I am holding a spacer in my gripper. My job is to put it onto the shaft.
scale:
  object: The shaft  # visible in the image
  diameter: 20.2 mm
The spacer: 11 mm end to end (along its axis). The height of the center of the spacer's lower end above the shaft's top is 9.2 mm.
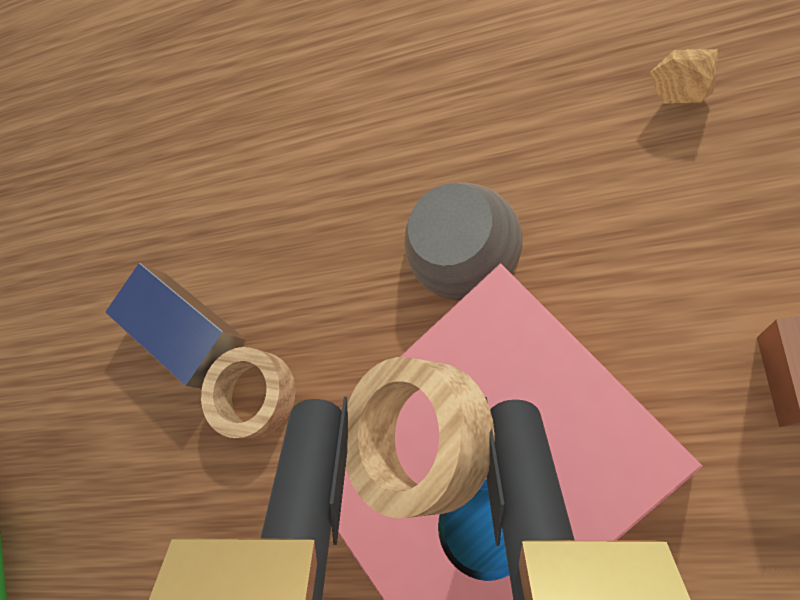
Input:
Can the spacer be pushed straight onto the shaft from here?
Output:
No. Tilt the spacer's back end 22° to the right, pivoting on its leading end. Shift the spacer 7.8 mm to the right and 18.9 mm toward the bottom of the picture. Then guide it straight on.
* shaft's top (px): (481, 530)
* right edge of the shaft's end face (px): (520, 531)
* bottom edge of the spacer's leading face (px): (433, 513)
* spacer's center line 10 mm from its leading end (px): (400, 435)
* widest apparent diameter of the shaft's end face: 83 px
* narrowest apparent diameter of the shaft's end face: 75 px
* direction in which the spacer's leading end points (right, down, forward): [0.66, 0.18, 0.73]
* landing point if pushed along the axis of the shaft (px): (444, 437)
